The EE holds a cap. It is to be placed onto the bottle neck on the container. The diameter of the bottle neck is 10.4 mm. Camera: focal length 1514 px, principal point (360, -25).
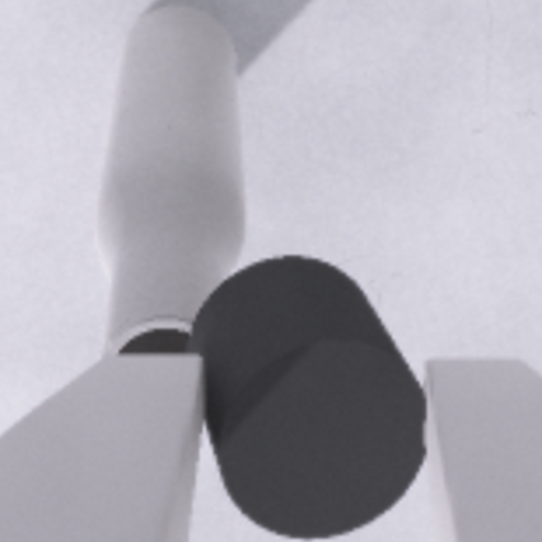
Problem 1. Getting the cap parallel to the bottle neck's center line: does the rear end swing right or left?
left
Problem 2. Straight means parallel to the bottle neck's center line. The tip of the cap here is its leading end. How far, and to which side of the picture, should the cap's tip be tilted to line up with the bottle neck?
8.9° to the right
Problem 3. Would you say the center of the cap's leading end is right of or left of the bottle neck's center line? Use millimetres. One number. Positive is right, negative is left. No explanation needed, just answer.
9.1
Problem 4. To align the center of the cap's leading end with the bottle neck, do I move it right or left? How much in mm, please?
left, 9.1 mm
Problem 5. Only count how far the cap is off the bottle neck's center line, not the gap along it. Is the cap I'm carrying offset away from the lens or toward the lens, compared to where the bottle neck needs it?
It's offset toward the lens.
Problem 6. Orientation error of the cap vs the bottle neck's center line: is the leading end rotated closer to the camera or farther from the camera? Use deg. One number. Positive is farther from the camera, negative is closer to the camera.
2.3
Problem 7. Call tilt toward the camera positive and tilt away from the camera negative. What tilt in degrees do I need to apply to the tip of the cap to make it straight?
+2.3°
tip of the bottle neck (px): (164, 376)
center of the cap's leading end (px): (282, 344)
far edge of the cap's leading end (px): (284, 431)
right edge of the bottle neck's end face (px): (230, 373)
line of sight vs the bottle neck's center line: 30.2 degrees
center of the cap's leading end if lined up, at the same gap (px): (163, 406)
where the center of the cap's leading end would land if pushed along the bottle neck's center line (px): (279, 316)
